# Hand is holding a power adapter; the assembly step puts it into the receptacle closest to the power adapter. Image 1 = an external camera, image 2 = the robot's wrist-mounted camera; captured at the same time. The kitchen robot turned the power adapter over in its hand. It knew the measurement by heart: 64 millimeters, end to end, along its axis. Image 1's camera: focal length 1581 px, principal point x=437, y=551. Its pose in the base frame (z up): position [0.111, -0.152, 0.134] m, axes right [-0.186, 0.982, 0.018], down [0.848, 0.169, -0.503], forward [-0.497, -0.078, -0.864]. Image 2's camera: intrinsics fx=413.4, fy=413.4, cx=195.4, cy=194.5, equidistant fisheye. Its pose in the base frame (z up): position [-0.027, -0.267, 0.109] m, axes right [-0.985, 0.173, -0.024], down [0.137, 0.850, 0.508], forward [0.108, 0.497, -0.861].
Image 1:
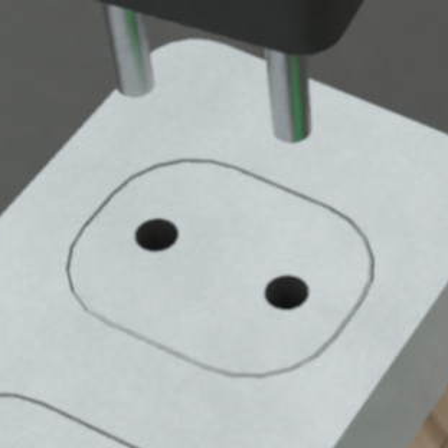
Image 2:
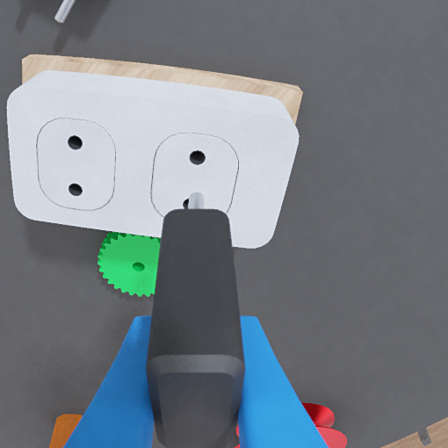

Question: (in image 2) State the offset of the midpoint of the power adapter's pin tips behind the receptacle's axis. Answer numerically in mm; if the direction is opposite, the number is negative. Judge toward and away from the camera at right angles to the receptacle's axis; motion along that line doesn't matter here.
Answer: 1
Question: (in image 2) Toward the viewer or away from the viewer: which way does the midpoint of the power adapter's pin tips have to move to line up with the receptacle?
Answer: Toward
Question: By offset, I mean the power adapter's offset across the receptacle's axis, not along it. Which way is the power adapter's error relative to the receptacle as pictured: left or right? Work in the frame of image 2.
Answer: Right
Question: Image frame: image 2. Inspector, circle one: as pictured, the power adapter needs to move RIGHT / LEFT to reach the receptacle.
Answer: Left
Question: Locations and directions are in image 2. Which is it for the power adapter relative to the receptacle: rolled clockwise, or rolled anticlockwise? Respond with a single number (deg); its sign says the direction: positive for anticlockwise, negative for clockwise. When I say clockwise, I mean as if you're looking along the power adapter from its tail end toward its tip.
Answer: 8
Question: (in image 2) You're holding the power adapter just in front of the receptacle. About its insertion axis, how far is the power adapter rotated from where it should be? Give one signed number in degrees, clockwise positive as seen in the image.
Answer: -8°
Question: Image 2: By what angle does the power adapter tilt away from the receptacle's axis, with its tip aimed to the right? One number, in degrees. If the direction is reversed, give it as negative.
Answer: -1
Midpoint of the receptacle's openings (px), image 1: x=220, y=263
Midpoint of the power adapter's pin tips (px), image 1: x=213, y=109
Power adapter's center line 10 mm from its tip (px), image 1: x=204, y=37
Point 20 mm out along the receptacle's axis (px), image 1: x=203, y=147
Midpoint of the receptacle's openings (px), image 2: x=193, y=181
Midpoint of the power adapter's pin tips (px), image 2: x=196, y=224
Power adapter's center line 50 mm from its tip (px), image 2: x=195, y=359
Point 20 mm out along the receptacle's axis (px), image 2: x=191, y=213
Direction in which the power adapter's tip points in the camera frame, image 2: [0.00, -0.50, 0.86]
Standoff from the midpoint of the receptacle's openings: 25 mm
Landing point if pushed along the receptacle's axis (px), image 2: x=198, y=184
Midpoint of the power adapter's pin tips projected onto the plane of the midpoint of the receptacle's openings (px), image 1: x=234, y=257
